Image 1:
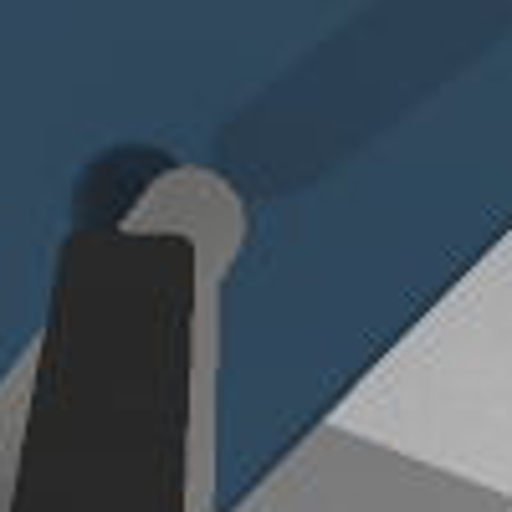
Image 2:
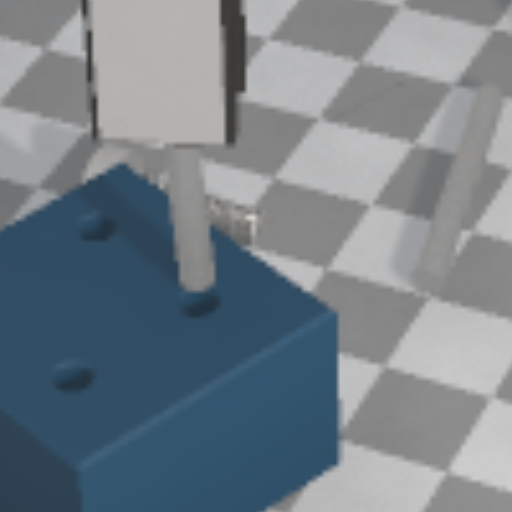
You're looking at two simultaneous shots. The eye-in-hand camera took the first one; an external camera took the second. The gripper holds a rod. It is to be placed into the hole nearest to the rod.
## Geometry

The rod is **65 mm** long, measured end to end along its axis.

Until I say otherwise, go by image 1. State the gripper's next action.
Swing the rod's tail end 10 deg right, pivoting on its tip. Shift the rod 3 mm left. Then push it straight in.
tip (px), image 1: [191, 221]
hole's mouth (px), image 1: [138, 209]
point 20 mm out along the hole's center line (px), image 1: [126, 318]
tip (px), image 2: [197, 277]
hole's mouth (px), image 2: [197, 301]
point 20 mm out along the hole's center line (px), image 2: [193, 219]
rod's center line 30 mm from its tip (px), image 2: [184, 172]
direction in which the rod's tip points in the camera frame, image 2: [0.11, 0.62, 0.78]
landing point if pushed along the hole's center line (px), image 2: [198, 289]
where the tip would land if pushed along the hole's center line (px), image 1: [192, 206]

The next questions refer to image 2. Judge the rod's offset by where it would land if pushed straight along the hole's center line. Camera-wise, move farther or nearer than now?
Nearer
